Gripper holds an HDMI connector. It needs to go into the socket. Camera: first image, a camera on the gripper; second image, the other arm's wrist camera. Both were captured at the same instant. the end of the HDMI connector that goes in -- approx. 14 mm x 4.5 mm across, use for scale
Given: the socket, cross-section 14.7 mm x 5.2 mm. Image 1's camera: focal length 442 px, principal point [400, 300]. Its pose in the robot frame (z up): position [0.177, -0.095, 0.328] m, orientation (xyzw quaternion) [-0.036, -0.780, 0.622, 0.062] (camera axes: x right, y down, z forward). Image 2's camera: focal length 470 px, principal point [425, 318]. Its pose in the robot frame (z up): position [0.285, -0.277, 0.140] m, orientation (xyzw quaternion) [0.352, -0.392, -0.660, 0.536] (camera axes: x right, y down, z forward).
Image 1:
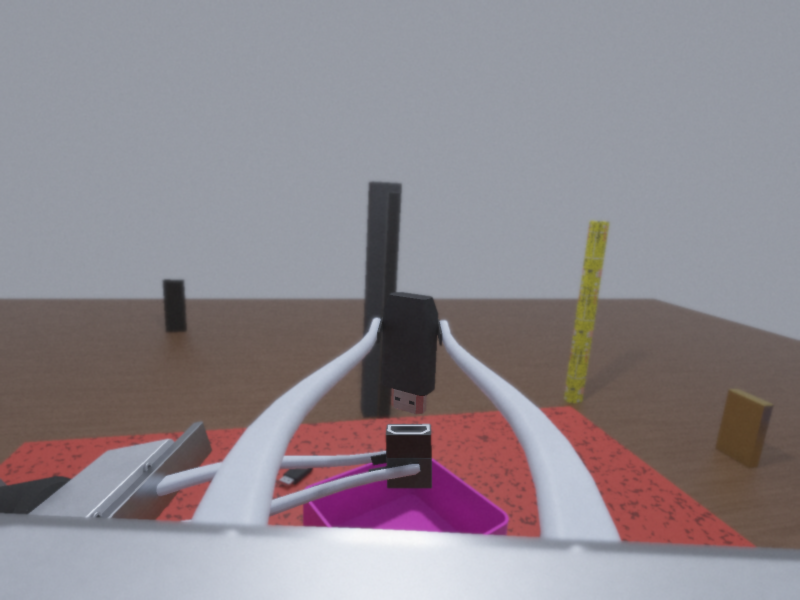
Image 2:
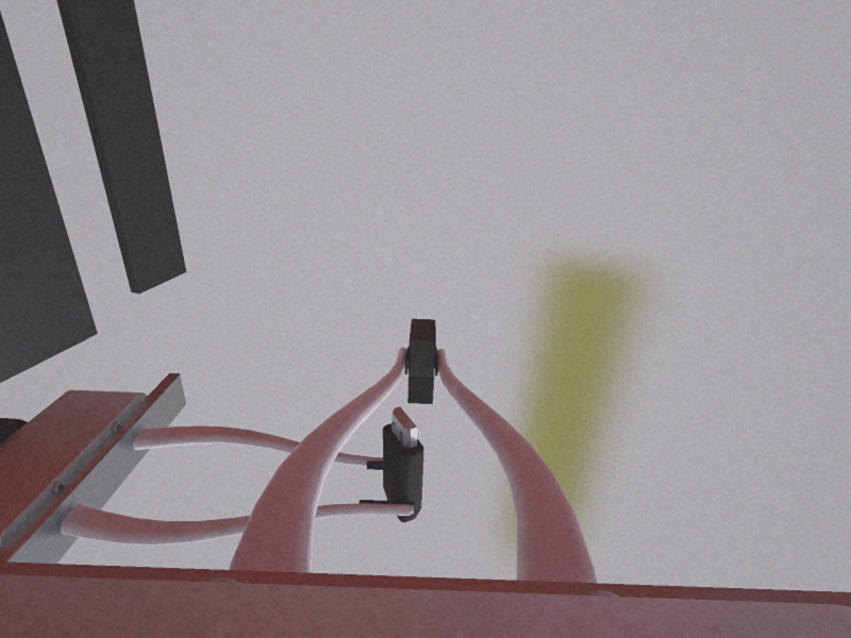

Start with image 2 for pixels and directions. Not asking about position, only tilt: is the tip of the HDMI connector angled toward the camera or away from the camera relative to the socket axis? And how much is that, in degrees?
3° toward
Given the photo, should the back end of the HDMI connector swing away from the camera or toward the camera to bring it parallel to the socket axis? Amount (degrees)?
3° toward
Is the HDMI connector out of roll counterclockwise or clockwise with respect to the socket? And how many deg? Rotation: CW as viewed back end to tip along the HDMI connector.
29° clockwise
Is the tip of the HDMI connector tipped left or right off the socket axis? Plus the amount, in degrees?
0°
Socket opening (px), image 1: [408, 429]
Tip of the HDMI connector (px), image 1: [407, 409]
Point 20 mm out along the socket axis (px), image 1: [407, 382]
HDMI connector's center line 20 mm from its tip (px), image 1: [408, 359]
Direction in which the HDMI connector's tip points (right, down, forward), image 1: [-0.03, 0.98, 0.21]
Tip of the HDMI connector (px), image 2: [403, 417]
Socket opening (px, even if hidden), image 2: [420, 390]
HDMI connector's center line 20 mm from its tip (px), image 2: [402, 459]
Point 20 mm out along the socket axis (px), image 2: [419, 436]
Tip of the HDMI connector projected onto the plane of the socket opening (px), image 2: [403, 389]
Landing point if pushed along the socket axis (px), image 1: [407, 437]
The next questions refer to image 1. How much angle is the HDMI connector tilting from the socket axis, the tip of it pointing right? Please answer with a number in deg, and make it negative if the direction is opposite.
-3
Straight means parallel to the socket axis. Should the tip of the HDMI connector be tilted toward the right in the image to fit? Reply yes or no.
yes
